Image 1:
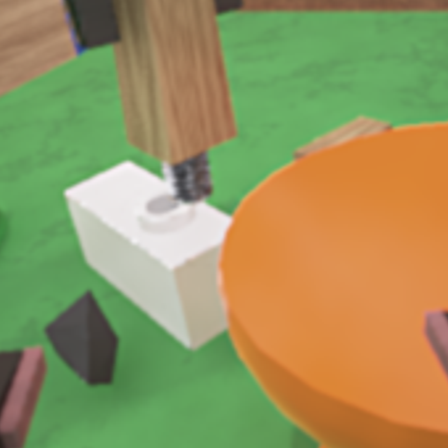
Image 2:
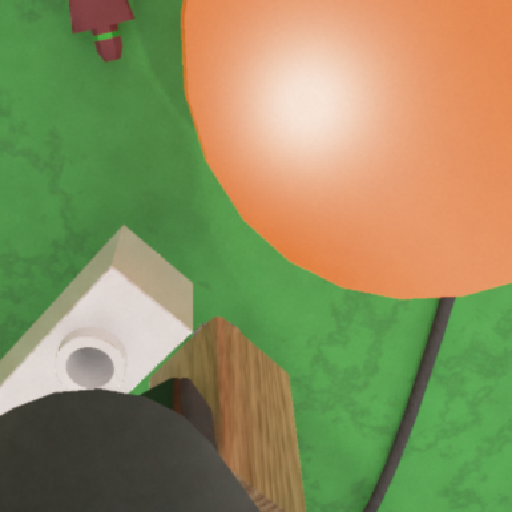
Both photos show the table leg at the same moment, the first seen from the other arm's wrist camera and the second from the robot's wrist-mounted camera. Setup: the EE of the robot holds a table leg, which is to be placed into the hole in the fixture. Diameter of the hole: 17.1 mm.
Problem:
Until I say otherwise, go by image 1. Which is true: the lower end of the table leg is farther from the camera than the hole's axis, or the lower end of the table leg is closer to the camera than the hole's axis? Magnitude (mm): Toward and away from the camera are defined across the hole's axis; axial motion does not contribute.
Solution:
closer, 49.5 mm
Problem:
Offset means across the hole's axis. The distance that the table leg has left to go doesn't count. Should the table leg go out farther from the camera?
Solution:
Yes
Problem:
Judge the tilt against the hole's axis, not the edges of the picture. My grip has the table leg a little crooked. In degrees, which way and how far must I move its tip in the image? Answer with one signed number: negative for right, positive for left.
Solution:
-2°
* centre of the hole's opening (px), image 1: (163, 203)
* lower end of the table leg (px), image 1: (191, 194)
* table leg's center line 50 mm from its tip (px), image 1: (167, 50)
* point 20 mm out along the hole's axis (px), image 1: (154, 162)
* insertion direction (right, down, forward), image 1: [0.16, 0.84, 0.51]
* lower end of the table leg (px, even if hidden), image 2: (217, 342)
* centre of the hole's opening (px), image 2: (90, 368)
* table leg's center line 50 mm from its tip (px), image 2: (221, 447)
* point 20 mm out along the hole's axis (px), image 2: (81, 400)
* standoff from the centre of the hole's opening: 29.0 mm
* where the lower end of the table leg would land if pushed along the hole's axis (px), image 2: (214, 300)
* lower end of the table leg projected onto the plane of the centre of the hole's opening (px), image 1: (205, 263)
